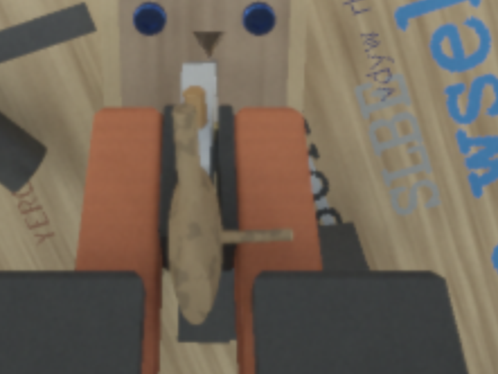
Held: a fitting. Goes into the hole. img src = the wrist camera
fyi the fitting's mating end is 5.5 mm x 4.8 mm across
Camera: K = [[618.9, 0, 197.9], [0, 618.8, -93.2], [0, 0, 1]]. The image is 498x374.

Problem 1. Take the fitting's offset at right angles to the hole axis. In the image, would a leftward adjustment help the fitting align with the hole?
No
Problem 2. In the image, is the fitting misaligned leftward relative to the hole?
Yes
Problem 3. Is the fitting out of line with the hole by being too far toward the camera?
No
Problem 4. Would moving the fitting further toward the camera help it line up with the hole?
Yes
